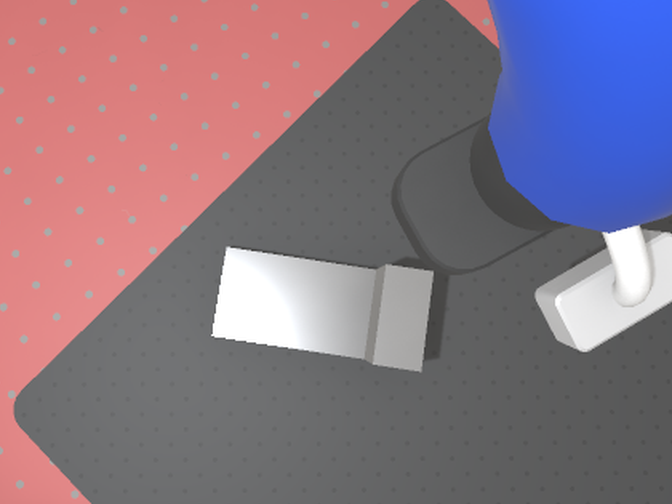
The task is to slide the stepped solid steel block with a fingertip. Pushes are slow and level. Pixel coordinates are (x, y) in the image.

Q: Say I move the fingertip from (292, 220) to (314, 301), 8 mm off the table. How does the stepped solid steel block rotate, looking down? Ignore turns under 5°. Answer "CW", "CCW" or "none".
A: CCW
